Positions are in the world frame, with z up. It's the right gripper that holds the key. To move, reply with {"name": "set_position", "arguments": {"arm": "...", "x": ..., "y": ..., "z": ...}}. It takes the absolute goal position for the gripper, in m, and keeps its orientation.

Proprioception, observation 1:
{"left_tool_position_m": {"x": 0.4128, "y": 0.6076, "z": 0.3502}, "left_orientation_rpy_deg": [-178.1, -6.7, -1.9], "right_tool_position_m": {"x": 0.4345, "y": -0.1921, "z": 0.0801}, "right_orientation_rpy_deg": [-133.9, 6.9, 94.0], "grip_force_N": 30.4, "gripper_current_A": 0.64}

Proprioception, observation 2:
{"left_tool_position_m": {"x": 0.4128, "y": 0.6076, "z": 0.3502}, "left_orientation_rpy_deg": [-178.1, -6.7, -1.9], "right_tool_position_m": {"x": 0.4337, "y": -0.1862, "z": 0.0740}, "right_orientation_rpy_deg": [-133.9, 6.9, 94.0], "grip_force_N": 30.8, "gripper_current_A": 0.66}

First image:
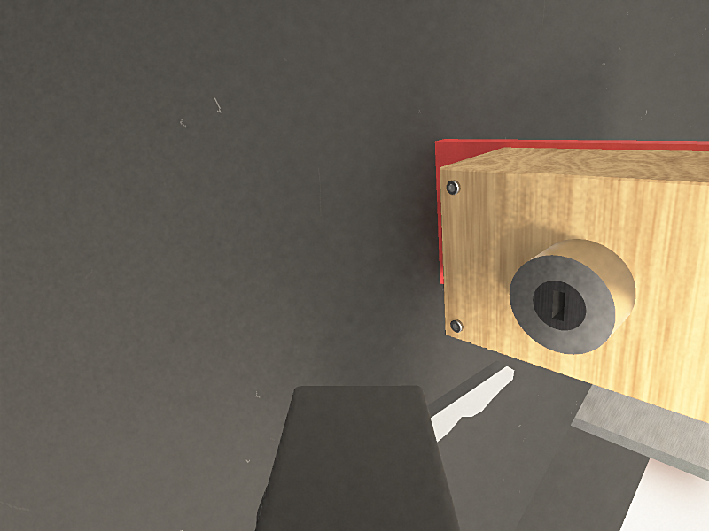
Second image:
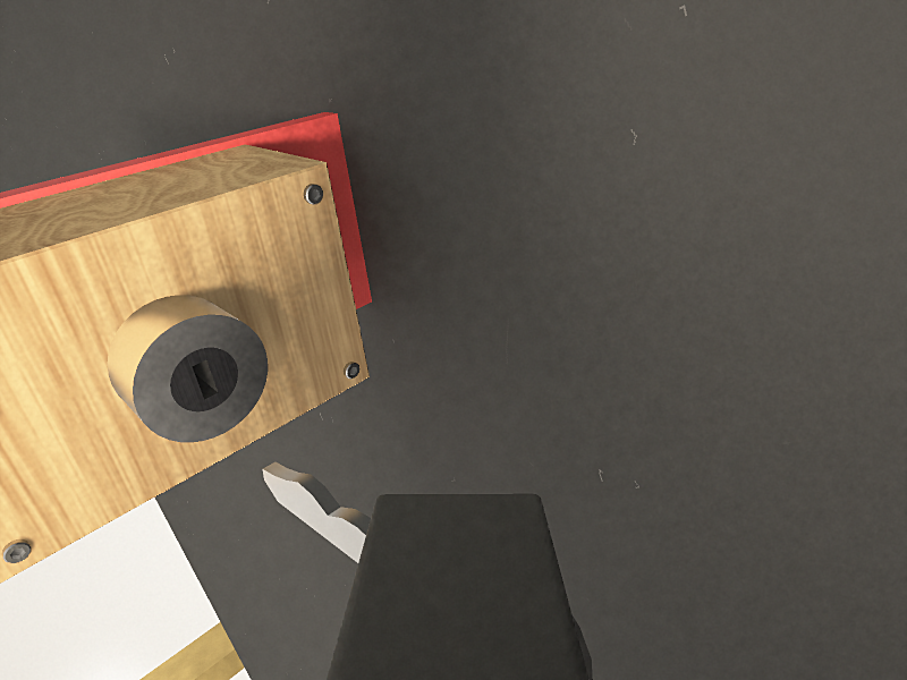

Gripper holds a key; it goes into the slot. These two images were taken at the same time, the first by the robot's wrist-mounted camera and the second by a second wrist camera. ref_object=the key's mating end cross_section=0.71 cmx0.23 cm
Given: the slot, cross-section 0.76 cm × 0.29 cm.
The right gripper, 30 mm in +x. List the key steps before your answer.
Now at {"x": 0.4337, "y": -0.1862, "z": 0.0740}
Move by {"x": 0.0300, "y": 0.0000, "z": 0.0000}
x: 0.4337 + 0.0300 = 0.4637
y: -0.1862 + 0.0000 = -0.1862
z: 0.0740 + 0.0000 = 0.0740
=> {"name": "set_position", "arguments": {"arm": "right", "x": 0.4637, "y": -0.1862, "z": 0.0740}}
